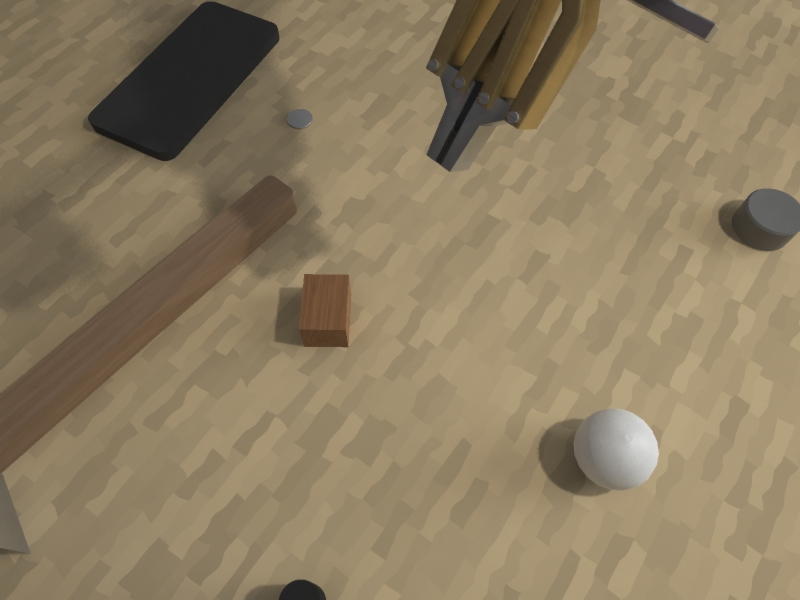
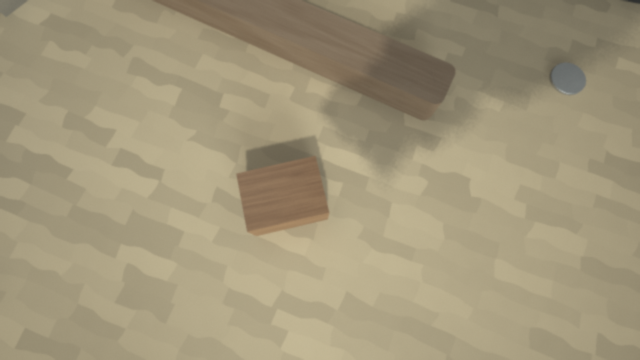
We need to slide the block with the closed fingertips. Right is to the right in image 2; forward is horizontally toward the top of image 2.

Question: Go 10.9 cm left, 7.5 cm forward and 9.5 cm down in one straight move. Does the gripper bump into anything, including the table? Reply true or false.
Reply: false
